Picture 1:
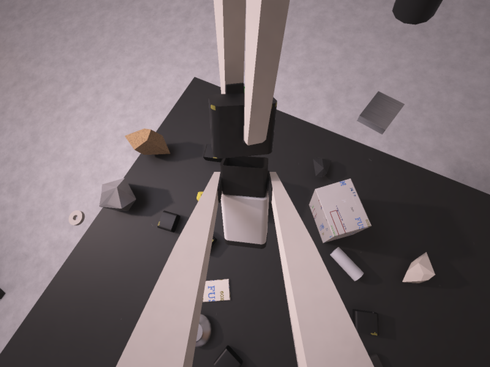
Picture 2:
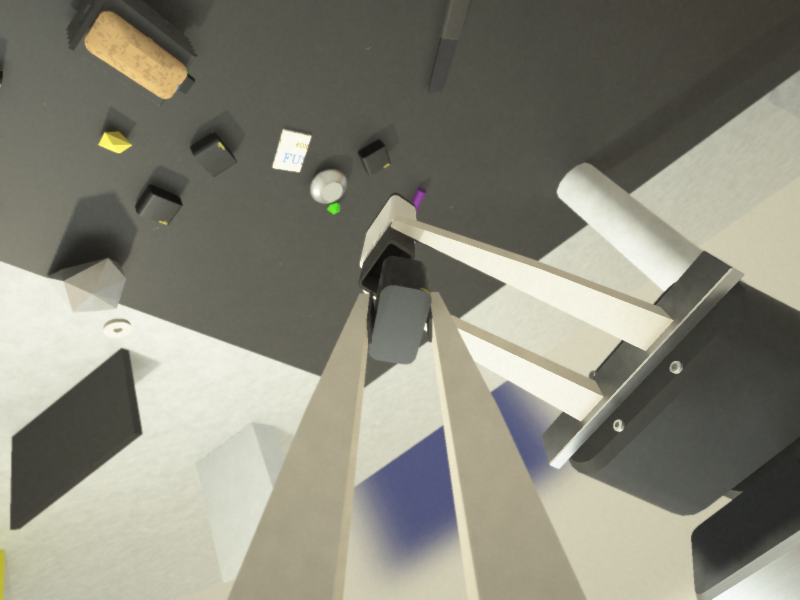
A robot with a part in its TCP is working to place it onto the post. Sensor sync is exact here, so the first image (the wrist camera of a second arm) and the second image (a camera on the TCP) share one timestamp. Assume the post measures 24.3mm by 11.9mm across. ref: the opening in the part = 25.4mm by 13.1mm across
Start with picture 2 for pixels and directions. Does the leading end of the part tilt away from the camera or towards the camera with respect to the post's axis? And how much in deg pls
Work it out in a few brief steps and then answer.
Leading end at (398, 292)
20 mm back along its center line: (399, 320)
If it were straight, that would be at (397, 322)
The difference has a component of 2.0 px towards the camera
At about 2.59 px/mm, that's 2.0 / 2.59 = 0.8 mm
Its back end leans asin(0.8 / 20) = 2° that way, so its leading end points away from the camera
=> away, 2 deg
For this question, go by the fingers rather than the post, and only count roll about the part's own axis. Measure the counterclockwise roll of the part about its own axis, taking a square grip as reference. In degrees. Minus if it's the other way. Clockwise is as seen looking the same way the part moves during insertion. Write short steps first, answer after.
Across its leading end, its midline runs from (377, 288) to (419, 296)
Square in the fingers, that would run from (377, 293) to (420, 292)
So it's rolled about 13° clockwise
=> -13
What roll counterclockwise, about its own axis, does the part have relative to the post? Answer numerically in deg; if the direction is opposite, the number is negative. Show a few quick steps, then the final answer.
Across its leading end, its midline runs from (377, 288) to (419, 296)
Matched to the post, that would run from (380, 281) to (416, 303)
So it's rolled about 22° counterclockwise
=> 22
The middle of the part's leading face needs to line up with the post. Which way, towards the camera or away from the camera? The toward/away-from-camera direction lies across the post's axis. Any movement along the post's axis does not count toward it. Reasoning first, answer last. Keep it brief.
Picture 2: leading end at (398, 292), post at (386, 270)
Picture 1: leading end at (241, 148), post at (244, 161)
Let g be the gap along the axis, d the offset away from picture 2's camera, and s the offset to the right in picture 2
s ≈ 5.3 mm
In picture 2 it looks 7.6 mm out along the axis: 0.44 g + 0.9 d - 0.03 s = 7.6
In picture 1 it looks 6.3 mm out along the axis: 0.86 g - 0.18 d - 0.48 s = 6.3
Solving: g = 11.0 mm, d = 3.3 mm
=> towards
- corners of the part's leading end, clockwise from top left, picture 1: (210, 143), (264, 139), (274, 154), (214, 159)
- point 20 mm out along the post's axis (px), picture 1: (243, 125)
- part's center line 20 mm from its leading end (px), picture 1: (242, 107)
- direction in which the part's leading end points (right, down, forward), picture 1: [-0.03, 0.81, 0.59]
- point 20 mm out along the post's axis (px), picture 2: (383, 296)
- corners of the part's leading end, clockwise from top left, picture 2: (384, 253), (428, 262), (411, 328), (370, 321)
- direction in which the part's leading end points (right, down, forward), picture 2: [-0.01, -0.47, 0.88]
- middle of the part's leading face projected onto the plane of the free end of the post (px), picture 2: (399, 279)
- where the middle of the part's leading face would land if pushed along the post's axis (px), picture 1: (242, 167)
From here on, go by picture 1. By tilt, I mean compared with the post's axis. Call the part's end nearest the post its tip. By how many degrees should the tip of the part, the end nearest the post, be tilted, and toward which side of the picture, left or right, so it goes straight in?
2° to the right
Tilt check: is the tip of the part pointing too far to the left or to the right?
left
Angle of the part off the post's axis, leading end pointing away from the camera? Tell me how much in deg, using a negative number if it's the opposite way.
0
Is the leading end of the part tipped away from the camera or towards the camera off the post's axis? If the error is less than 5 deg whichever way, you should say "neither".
neither
